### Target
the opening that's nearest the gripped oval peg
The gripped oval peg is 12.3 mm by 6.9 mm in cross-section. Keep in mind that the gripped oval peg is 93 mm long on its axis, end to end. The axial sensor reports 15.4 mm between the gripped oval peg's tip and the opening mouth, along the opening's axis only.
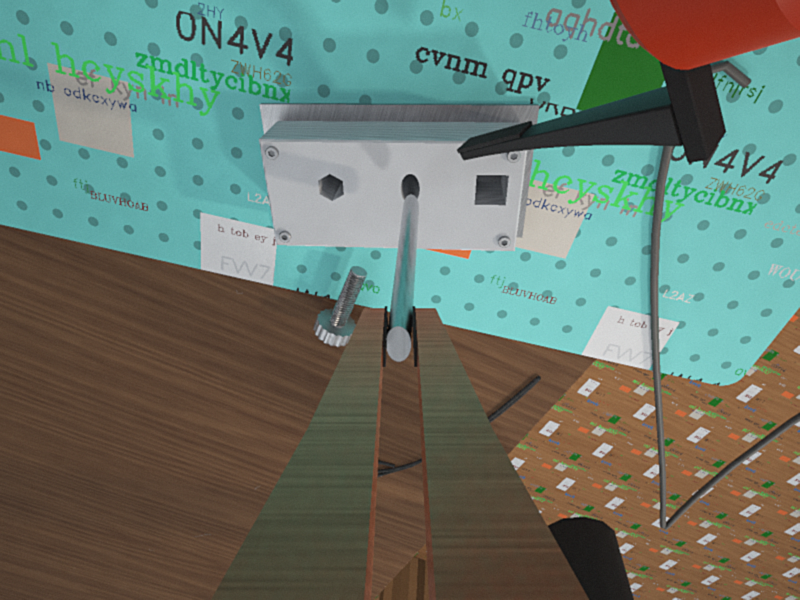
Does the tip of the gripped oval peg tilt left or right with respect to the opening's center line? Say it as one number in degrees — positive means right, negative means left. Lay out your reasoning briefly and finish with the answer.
Tip at (411, 208)
50 mm back along its center line: (405, 267)
If it were straight, that would be at (401, 267)
The difference has a component of 4.0 px right
At about 2.91 px/mm, that's 4.0 / 2.91 = 1.4 mm
Its tail end leans asin(1.4 / 50) = 2° that way, so its tip points left
So: -2
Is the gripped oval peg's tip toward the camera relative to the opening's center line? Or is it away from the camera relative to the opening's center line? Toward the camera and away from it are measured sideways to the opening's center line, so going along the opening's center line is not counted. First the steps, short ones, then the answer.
Tip at (411, 208), opening at (410, 188)
Gap along the axis ≈ 15.4 mm
Pushed straight in, it lands at (413, 194)
Its miss has a component of 4.7 px away from the camera
Scale that way ≈ 2.11 px/mm
Offset = 4.7 / 2.11 = 2.2 mm
So: away
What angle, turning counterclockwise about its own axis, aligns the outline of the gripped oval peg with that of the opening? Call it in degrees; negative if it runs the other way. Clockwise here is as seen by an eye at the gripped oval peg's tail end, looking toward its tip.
1
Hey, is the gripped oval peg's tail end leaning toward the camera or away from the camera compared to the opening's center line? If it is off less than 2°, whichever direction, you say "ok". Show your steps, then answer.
Tip at (411, 208)
50 mm back along its center line: (405, 267)
If it were straight, that would be at (401, 267)
The difference has a component of 1.3 px toward the camera
At about 2.51 px/mm, that's 1.3 / 2.51 = 0.5 mm
Its tail end leans asin(0.5 / 50) = 1° that way, so its tip points away from the camera
So: ok
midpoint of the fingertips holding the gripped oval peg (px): (400, 315)
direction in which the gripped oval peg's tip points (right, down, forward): [0.06, -0.55, 0.83]
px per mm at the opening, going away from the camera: 2.1
